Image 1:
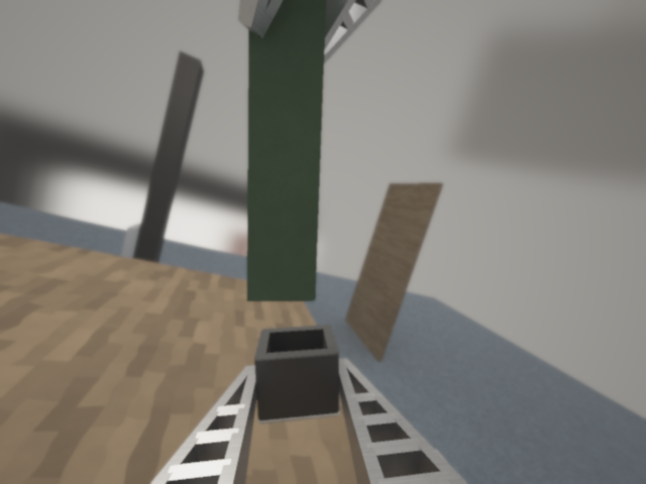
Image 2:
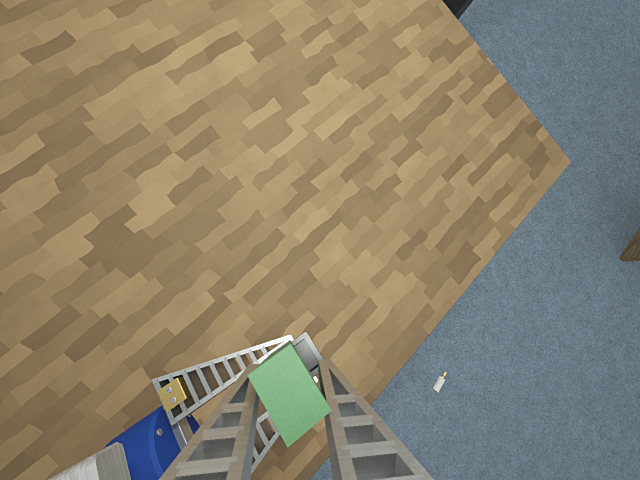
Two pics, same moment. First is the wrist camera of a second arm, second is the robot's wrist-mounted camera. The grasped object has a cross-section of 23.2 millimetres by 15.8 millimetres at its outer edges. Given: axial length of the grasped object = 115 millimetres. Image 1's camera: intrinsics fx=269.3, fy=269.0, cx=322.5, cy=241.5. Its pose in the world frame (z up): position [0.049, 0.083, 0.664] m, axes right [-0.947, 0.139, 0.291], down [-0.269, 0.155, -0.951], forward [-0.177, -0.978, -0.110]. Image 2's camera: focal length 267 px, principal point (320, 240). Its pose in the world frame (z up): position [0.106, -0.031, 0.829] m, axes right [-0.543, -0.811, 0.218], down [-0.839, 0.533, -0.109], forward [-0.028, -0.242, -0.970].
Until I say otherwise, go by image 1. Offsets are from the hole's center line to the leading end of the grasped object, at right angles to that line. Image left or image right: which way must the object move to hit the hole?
Image right
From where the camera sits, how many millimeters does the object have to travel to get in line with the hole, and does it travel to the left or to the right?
5.1 mm, to the right
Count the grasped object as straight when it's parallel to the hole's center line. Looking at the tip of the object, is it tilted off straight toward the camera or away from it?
Toward
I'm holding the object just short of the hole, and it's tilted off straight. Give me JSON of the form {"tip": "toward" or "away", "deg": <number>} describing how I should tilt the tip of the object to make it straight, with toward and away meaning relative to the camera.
{"tip": "away", "deg": 2}
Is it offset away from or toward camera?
Toward
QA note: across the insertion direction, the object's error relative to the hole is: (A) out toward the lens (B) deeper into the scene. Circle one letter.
A
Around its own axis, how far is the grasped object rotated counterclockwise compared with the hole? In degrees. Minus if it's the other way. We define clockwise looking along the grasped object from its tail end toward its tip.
1
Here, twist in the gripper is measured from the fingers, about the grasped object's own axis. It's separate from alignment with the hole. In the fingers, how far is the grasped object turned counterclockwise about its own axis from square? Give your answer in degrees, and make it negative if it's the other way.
32
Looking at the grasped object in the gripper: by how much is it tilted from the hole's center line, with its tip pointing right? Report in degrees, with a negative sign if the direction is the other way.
-3
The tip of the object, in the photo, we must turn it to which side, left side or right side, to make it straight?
right
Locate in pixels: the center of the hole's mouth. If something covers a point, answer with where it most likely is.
(296, 340)
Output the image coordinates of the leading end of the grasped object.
(282, 294)
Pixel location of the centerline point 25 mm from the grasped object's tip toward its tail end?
(283, 226)
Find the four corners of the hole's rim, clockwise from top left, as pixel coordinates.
(269, 332), (323, 328), (327, 348), (265, 353)
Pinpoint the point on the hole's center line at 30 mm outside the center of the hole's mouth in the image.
(294, 270)
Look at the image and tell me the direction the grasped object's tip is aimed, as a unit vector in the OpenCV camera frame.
[-0.04, 0.99, 0.11]
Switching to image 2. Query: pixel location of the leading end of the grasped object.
(289, 360)
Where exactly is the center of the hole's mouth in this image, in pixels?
(304, 357)
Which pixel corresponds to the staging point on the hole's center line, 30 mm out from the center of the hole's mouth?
(303, 359)
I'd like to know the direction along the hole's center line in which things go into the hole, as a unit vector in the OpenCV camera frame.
[-0.04, 0.36, 0.93]
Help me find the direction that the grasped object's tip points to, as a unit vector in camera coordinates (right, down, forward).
[-0.11, 0.34, 0.94]
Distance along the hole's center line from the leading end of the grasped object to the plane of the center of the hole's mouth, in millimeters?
23.4 mm
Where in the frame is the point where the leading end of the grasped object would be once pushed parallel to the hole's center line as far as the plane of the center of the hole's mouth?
(291, 358)
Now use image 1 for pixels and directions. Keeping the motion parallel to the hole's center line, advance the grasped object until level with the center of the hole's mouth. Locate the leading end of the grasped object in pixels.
(284, 352)
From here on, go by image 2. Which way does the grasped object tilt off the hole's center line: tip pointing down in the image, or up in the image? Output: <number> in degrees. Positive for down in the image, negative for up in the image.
-1
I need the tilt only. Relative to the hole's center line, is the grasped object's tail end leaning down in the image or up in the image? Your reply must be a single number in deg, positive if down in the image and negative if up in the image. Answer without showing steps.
1
